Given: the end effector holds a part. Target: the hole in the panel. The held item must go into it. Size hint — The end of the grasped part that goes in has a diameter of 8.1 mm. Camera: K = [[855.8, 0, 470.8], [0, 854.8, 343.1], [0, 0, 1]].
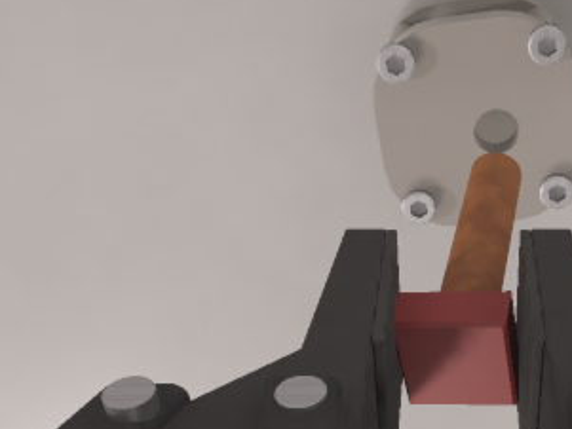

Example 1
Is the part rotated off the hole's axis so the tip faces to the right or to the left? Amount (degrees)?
10° right
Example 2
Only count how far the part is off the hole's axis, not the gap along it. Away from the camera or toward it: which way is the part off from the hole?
toward
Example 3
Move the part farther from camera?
Yes
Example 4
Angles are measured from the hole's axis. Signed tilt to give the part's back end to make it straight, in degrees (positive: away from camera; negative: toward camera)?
-10°
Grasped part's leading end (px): (496,174)
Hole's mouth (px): (496,131)
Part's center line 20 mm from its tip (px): (480,250)
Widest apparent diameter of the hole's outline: 46 px
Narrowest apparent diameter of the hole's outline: 44 px
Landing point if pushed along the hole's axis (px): (490,122)
